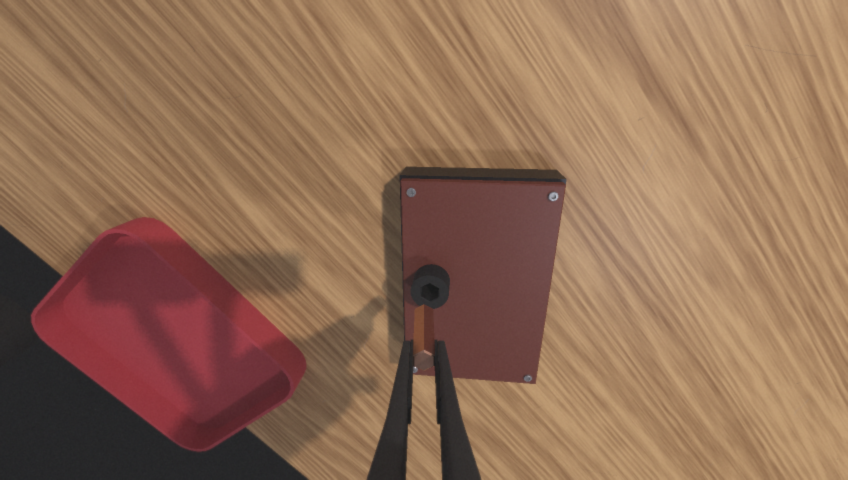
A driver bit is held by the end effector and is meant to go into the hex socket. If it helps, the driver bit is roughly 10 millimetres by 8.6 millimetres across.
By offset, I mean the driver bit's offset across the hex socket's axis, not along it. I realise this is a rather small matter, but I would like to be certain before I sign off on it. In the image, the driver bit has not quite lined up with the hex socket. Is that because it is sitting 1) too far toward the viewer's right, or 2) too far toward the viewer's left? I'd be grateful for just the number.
2

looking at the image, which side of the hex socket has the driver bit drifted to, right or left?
left

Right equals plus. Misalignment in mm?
-0.9 mm

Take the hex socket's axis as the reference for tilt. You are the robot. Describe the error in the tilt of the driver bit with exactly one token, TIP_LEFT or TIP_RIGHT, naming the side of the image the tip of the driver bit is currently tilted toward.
TIP_LEFT

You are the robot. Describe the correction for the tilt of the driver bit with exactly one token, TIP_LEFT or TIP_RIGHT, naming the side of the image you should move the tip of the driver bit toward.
TIP_RIGHT

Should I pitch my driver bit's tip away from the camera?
No.

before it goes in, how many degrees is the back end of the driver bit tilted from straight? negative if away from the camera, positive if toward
+3°
